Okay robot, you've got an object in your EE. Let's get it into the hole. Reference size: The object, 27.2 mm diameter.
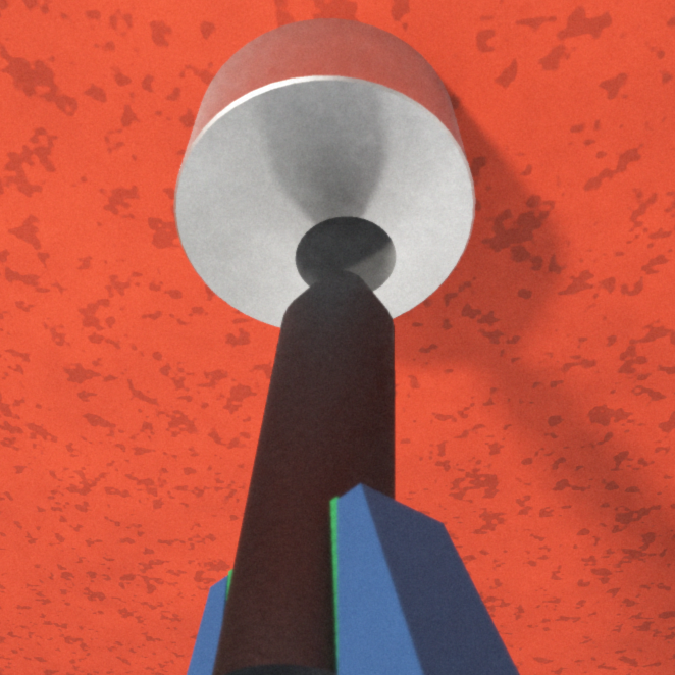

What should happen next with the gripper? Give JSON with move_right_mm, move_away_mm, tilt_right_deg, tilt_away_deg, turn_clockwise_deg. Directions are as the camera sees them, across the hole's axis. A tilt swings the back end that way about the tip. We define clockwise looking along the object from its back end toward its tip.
{"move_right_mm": 1.2, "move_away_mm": 2.0, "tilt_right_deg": 3, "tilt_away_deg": 4, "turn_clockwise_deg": 0}
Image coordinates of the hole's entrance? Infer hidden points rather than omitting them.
(345, 259)
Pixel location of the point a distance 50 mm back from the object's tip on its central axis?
(327, 431)
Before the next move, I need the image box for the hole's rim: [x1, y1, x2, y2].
[295, 216, 396, 298]
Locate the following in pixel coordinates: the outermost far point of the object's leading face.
(341, 314)
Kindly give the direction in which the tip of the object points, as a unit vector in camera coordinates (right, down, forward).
[0.14, -0.61, 0.78]
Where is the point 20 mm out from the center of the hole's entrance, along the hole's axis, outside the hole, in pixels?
(346, 304)
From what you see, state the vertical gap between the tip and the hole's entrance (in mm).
17.6 mm
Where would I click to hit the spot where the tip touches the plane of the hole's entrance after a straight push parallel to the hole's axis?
(340, 253)
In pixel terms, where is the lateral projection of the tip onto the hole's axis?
(346, 299)
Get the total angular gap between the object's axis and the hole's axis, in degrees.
5°
